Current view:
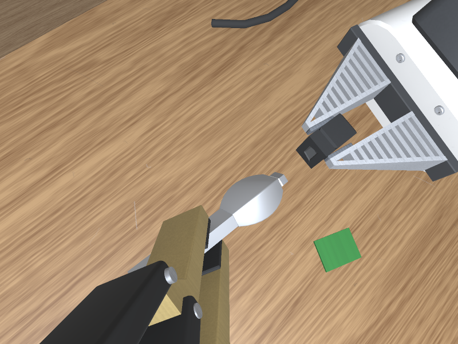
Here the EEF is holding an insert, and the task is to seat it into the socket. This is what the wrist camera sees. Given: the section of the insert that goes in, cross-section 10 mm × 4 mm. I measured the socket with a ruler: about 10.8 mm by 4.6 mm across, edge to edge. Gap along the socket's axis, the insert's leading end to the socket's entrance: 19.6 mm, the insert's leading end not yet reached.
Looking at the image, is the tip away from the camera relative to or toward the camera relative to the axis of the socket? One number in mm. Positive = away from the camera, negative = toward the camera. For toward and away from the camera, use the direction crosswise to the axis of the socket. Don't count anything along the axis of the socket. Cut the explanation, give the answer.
3.5
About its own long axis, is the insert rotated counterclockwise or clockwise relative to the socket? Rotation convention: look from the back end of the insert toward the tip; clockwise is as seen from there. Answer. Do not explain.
clockwise
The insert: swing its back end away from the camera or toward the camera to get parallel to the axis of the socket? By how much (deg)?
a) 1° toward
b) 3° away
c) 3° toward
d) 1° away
b
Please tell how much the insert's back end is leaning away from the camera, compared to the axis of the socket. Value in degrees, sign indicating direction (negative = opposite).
-3
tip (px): (280, 176)
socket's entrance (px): (310, 153)
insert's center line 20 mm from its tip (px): (252, 198)
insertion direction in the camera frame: [0.78, -0.55, 0.30]
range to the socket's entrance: 19.2 cm
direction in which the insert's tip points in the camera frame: [0.75, -0.55, 0.36]
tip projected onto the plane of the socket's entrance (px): (307, 155)
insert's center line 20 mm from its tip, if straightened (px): (251, 198)
